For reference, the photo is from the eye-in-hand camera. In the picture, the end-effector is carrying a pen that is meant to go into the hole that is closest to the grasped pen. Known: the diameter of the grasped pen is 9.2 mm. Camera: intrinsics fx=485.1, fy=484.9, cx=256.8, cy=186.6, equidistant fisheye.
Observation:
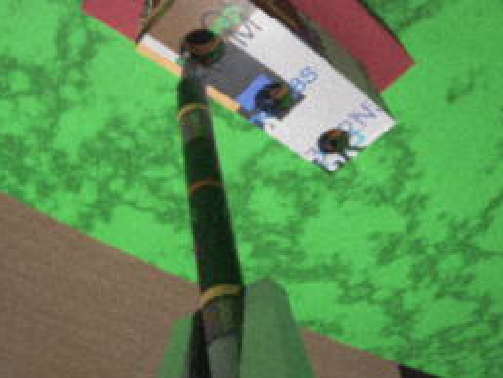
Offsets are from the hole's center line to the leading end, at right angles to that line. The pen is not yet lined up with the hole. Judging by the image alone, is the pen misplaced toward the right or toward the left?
Toward the left
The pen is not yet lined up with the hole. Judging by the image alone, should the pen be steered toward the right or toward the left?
Toward the right
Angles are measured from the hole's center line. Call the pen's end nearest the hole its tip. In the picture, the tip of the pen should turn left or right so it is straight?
right
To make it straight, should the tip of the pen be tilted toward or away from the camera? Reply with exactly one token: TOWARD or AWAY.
AWAY
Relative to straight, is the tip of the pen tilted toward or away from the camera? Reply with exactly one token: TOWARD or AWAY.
TOWARD
